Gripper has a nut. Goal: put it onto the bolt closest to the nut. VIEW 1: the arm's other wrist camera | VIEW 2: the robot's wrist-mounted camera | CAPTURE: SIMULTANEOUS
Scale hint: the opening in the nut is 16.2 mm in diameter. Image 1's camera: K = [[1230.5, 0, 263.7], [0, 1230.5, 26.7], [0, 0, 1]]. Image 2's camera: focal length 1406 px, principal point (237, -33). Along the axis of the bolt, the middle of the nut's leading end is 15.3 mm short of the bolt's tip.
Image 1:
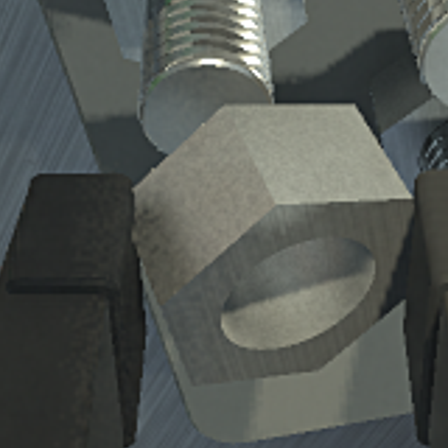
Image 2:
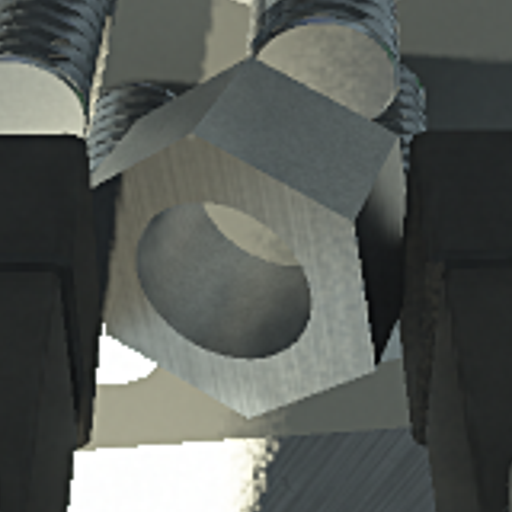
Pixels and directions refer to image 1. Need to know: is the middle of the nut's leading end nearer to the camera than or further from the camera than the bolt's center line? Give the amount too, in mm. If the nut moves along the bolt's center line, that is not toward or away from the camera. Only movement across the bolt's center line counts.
nearer, 1.1 mm

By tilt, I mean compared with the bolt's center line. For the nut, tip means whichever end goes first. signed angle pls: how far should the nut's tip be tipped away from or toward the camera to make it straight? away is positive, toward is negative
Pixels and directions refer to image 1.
+9°

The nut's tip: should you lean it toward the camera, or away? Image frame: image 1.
away

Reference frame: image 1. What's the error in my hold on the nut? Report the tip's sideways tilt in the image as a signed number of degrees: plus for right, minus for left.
-18°

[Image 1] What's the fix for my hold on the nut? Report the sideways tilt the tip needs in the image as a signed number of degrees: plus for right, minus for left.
18°
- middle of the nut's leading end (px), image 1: (249, 194)
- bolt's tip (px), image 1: (206, 116)
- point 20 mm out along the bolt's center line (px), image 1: (210, 236)
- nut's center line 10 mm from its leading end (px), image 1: (285, 266)
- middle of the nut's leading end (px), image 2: (276, 194)
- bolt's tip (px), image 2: (322, 80)
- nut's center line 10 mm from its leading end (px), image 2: (237, 257)
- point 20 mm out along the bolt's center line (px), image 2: (320, 223)
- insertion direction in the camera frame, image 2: [0.06, -0.58, 0.81]
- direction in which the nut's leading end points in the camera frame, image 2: [0.36, -0.42, 0.83]
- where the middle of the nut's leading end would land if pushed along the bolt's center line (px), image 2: (281, 87)
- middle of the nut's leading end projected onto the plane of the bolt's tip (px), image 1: (242, 106)
